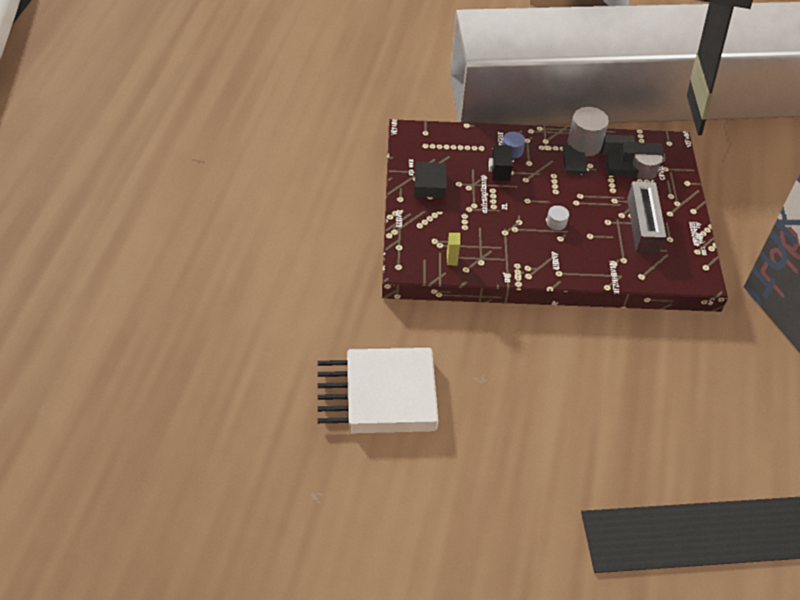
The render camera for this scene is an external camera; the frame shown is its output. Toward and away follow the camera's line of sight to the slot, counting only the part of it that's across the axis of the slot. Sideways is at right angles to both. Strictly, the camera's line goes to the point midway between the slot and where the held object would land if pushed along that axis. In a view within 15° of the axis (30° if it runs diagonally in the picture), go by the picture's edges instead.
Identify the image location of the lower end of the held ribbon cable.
x=694, y=115
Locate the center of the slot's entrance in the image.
x=648, y=208
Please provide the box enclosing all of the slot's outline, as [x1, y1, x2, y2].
[641, 187, 656, 230]
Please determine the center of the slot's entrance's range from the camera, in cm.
21.2 cm
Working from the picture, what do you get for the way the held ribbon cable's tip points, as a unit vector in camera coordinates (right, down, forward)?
[0.05, 0.61, 0.79]
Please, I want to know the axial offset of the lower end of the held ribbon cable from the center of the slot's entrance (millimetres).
24.4 mm
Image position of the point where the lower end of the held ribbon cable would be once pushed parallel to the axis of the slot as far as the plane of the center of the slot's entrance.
x=662, y=204
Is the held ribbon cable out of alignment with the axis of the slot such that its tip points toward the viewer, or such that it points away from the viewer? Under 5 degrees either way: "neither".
neither
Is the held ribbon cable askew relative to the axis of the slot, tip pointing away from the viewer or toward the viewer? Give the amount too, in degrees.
away, 2 degrees
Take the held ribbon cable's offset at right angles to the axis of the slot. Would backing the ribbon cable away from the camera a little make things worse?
Yes
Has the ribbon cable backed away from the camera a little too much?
Yes
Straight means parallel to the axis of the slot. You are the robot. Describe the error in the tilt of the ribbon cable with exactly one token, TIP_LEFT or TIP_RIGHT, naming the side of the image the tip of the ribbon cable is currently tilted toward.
TIP_RIGHT
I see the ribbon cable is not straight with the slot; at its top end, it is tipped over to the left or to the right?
It is tipped to the left.
